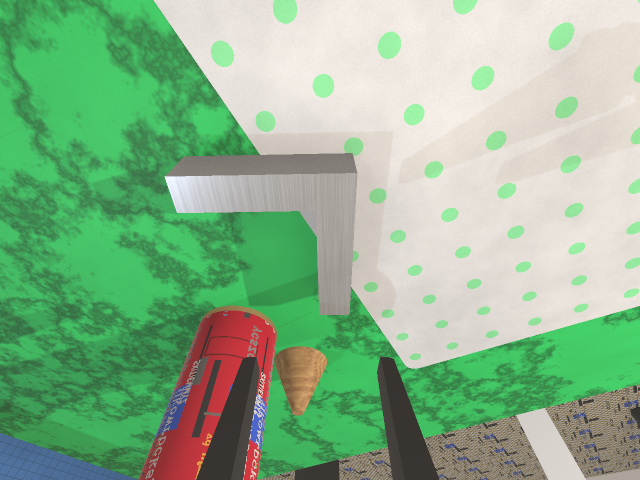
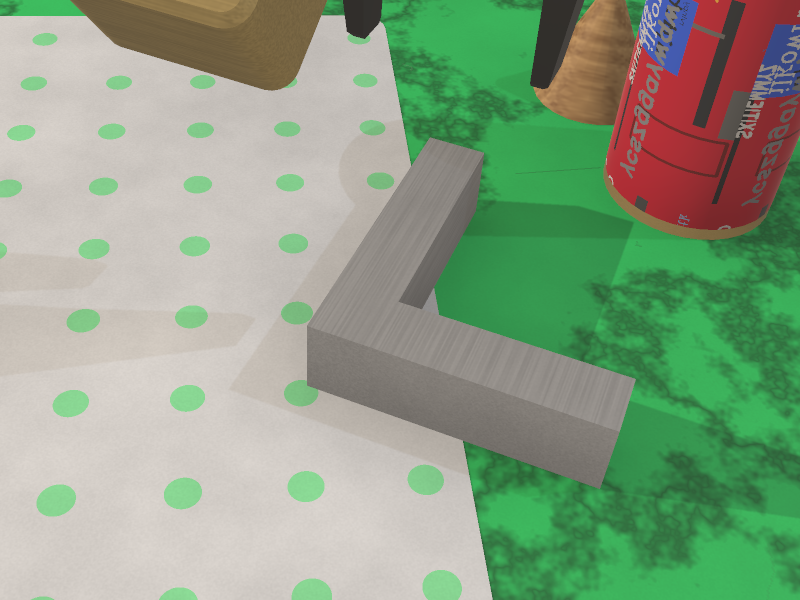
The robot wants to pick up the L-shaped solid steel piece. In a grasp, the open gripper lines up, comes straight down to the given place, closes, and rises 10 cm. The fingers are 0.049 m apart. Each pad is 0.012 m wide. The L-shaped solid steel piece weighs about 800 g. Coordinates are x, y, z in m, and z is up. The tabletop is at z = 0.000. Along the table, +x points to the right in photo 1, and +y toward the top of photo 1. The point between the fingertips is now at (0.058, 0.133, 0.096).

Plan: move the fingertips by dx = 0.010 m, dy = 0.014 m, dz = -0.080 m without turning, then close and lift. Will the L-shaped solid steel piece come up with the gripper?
Yes

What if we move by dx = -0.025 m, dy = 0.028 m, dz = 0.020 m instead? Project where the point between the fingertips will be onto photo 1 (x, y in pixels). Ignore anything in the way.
(233, 370)

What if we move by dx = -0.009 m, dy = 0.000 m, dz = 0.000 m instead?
(296, 364)

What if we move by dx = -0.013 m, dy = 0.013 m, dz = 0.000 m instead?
(283, 344)

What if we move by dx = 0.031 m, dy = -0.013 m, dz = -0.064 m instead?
(370, 279)
